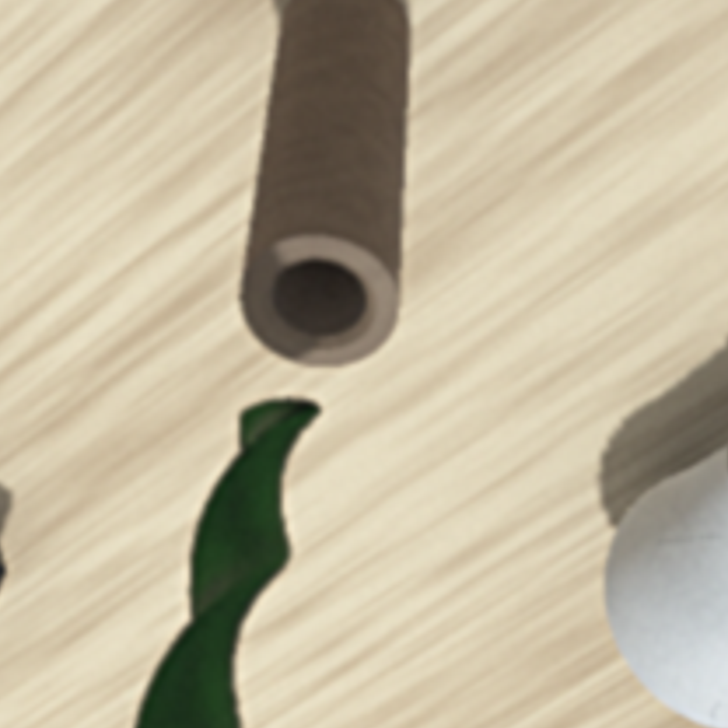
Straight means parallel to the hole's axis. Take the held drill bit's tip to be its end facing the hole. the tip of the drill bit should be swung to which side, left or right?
left
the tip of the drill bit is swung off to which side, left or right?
right
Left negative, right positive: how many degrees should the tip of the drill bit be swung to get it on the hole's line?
-6°
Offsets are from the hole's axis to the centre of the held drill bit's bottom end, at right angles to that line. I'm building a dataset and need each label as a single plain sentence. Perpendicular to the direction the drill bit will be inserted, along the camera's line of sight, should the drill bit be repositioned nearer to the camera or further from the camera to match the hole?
It should be repositioned nearer to the camera.
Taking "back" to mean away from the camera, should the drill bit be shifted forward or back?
forward
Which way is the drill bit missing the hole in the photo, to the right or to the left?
It's missing it to the left.
